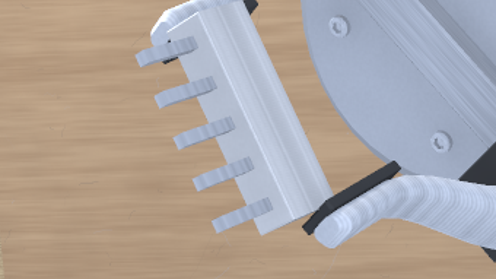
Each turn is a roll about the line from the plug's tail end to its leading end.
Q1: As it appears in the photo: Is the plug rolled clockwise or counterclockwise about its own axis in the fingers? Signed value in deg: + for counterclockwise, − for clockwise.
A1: -16
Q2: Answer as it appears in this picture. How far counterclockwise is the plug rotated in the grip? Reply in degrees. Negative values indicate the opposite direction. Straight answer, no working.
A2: -16
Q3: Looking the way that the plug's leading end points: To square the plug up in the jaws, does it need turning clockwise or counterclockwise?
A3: clockwise
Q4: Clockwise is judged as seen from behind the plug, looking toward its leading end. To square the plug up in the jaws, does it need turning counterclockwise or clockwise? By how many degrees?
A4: clockwise, 16 deg
